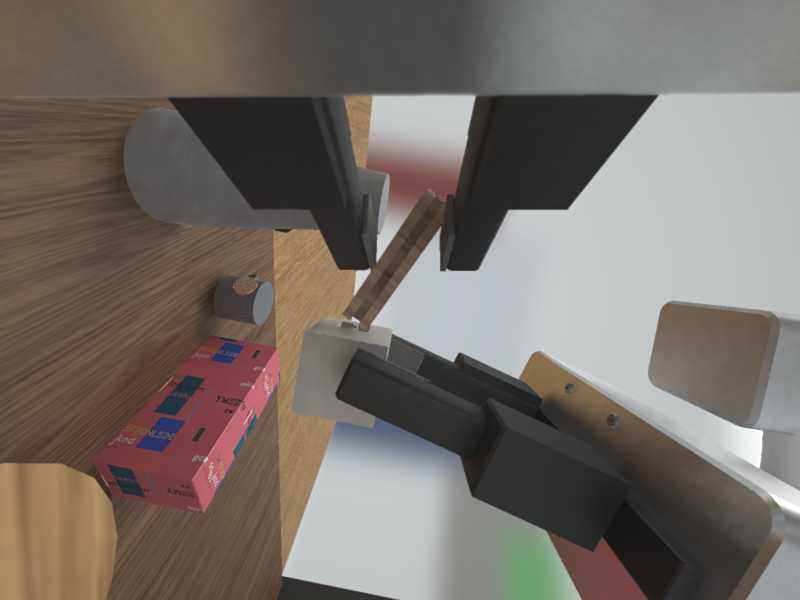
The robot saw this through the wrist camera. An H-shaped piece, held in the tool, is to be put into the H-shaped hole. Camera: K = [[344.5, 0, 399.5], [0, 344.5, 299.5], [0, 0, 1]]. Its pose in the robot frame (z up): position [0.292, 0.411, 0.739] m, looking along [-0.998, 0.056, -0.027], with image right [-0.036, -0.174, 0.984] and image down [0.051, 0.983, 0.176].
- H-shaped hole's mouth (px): (354, 326)
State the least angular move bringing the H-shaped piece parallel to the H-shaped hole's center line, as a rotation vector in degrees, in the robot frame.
[24, 1, -14]
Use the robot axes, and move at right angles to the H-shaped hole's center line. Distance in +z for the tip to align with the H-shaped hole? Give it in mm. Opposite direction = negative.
-1.2
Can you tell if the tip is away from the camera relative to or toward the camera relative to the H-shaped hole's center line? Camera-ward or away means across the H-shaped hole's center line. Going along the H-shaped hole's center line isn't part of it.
Toward
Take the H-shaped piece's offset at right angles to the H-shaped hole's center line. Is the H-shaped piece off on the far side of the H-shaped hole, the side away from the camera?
No
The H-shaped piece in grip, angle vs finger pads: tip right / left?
Left
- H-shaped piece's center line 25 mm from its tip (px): (390, 270)
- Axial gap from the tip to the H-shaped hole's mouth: 4.6 mm
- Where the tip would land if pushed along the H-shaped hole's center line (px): (355, 328)
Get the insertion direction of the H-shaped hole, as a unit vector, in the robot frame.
[-0.04, 1.00, -0.02]
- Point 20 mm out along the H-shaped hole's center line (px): (362, 280)
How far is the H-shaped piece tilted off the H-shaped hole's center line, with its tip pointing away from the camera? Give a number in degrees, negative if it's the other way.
18
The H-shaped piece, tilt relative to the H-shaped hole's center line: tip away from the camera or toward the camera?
Away
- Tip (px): (357, 318)
